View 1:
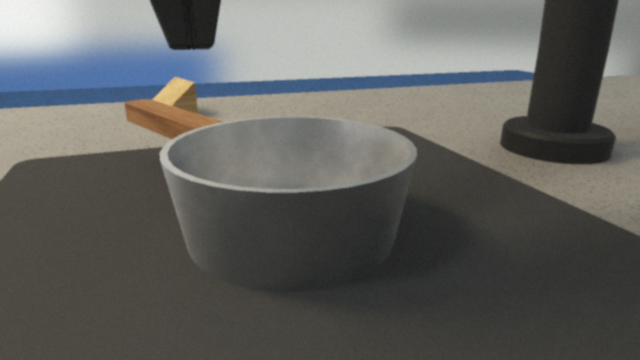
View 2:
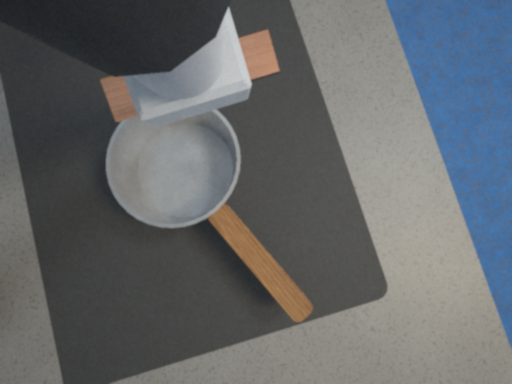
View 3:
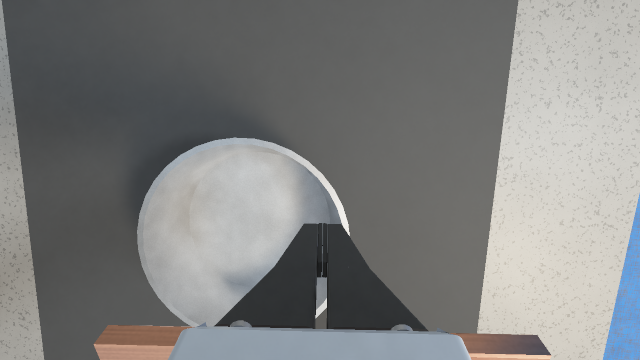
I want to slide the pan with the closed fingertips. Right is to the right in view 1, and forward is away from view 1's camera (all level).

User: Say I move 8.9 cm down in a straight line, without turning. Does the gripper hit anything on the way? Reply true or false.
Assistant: true
